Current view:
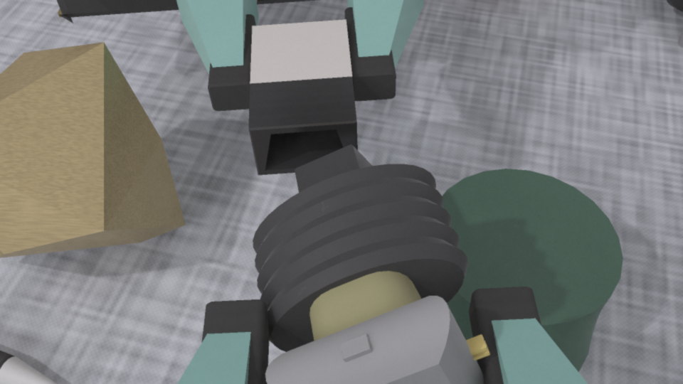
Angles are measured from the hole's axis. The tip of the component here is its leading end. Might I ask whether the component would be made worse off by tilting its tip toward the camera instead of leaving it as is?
No
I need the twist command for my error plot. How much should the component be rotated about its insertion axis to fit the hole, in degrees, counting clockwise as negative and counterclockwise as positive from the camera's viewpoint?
-19.2°
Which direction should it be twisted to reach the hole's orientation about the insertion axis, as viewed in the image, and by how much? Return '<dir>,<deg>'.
clockwise,19.2
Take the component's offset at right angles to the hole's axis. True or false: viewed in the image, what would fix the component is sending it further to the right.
False
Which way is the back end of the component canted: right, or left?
It's canted right.
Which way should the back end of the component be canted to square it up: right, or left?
It should be canted left.
